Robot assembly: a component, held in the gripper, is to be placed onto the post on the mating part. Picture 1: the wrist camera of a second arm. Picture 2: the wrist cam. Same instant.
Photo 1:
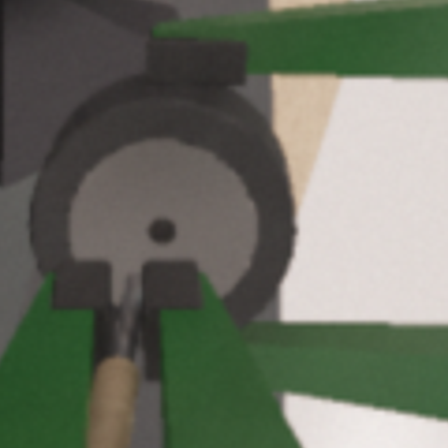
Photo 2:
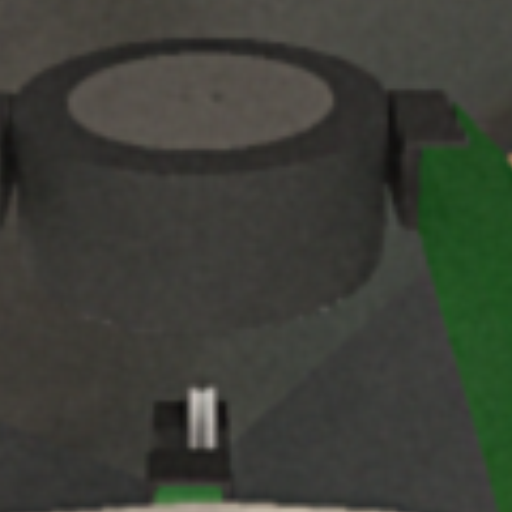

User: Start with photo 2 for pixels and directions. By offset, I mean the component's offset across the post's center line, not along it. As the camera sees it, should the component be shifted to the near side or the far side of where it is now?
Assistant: the far side
